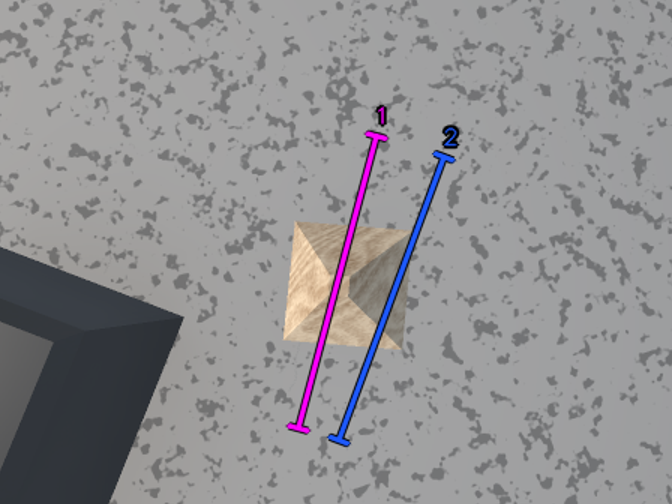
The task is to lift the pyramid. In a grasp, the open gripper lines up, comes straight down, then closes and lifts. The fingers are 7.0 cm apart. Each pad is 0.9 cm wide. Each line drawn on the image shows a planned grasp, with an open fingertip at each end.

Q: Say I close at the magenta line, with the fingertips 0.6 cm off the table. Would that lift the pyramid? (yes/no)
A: no
